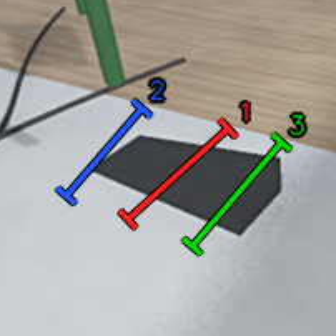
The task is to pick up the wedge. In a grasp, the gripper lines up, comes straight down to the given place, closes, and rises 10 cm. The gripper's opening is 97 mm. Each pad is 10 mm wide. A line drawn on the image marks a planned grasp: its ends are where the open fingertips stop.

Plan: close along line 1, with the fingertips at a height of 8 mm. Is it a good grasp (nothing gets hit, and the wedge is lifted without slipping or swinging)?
Yes
